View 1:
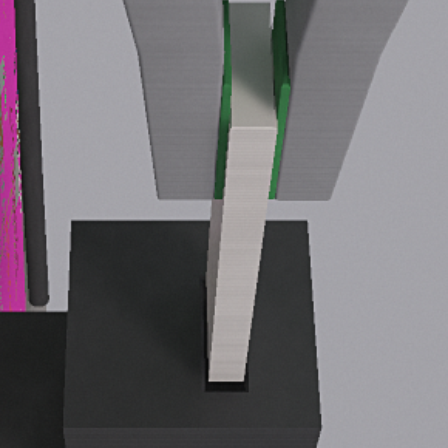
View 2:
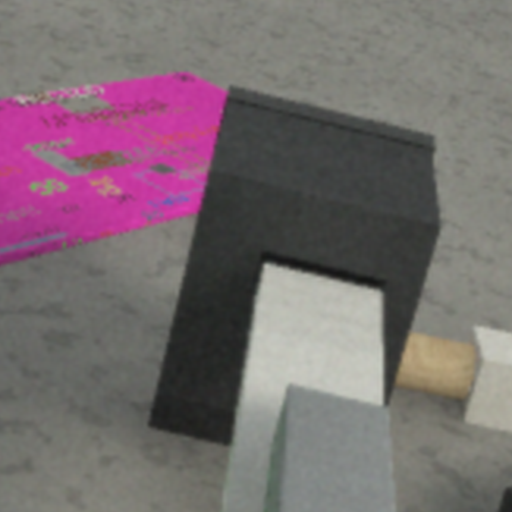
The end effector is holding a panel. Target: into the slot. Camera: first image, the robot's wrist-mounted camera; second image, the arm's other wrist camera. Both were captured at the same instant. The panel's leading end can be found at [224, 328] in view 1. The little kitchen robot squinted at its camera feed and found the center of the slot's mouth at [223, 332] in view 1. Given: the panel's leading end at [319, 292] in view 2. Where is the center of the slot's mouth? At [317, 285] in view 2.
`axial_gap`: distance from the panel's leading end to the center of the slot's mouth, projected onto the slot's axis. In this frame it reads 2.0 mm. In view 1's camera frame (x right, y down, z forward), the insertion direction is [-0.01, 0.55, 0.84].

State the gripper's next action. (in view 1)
It's lined up and straight, so slide it straight in.
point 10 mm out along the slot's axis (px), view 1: [226, 300]
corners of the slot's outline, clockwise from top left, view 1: [202, 278], [241, 278], [245, 389], [205, 389]
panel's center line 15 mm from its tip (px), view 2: [315, 341]
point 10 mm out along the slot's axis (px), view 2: [315, 317]
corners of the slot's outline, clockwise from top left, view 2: [261, 253], [383, 282], [372, 317], [252, 288]
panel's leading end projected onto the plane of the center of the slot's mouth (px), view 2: [319, 286]
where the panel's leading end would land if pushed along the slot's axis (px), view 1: [223, 334]
